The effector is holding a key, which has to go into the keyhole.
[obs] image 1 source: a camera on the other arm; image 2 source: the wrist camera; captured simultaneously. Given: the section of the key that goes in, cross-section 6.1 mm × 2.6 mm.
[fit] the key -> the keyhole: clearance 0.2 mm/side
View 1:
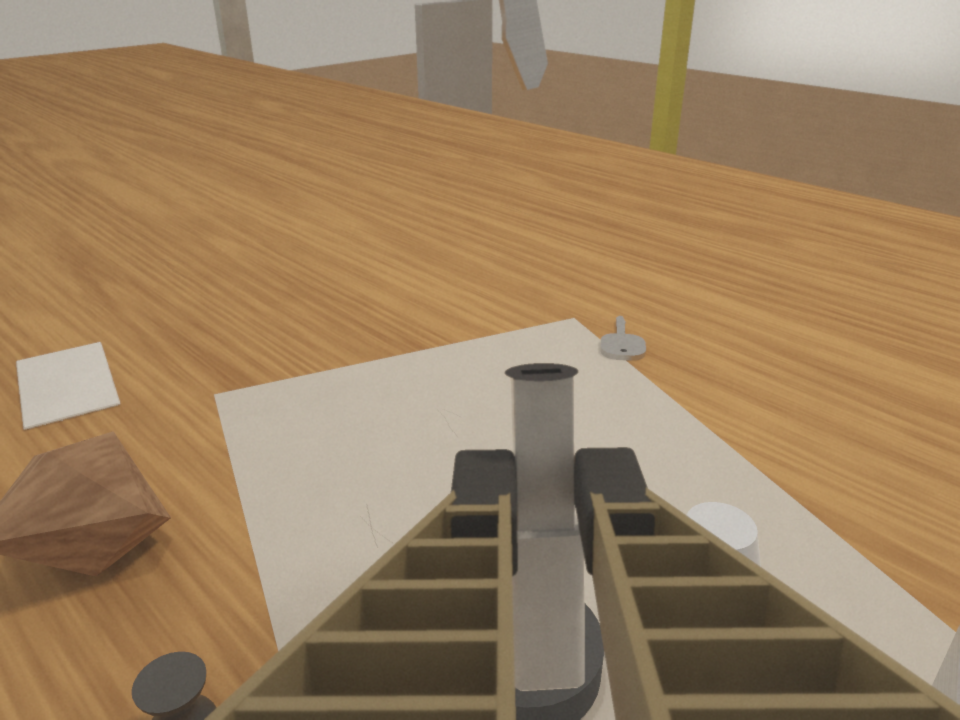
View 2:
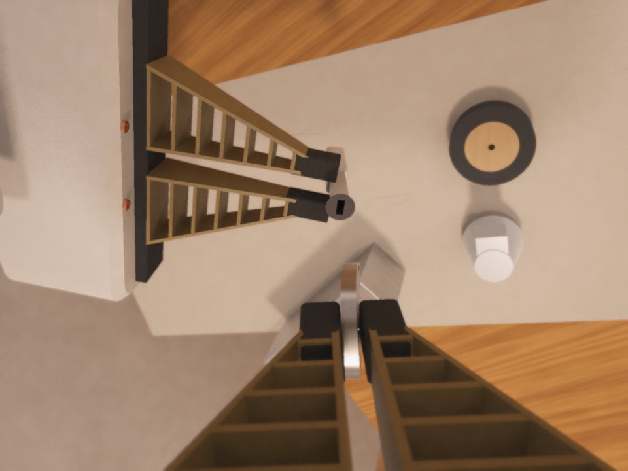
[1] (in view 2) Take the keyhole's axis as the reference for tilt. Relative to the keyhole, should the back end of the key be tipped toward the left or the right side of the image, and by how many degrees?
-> Toward the right side, 5 degrees
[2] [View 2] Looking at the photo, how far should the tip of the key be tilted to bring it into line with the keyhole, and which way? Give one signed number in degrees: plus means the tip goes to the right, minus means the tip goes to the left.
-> -5°
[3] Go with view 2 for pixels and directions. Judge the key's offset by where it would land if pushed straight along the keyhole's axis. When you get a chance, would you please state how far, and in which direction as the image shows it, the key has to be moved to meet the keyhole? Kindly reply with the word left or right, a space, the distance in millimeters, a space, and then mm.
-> left 2.9 mm
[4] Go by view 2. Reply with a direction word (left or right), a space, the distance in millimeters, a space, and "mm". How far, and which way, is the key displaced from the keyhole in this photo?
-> right 2.9 mm
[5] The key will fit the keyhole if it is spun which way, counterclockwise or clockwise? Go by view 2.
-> clockwise
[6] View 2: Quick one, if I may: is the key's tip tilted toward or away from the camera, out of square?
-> Away
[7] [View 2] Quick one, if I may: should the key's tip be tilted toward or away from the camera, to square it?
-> Toward
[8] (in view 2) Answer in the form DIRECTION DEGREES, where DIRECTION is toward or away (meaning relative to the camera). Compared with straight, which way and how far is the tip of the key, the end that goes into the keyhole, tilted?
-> away 12
